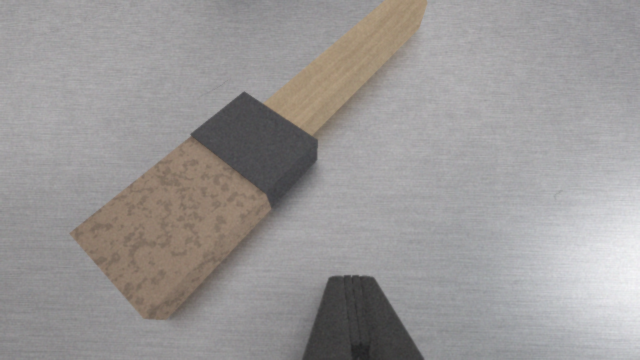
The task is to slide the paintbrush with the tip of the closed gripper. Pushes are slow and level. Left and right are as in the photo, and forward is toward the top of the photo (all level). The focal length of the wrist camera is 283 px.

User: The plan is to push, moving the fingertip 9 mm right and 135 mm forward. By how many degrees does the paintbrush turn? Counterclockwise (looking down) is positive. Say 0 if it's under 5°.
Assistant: 17
